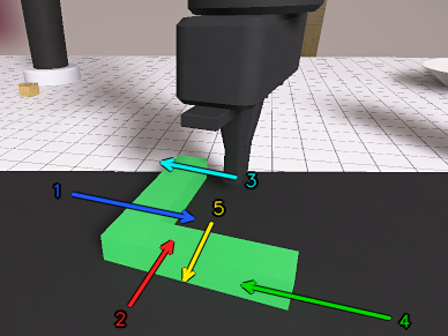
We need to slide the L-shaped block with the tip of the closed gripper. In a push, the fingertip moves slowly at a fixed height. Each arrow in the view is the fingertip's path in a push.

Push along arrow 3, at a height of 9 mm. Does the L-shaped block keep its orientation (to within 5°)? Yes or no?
No
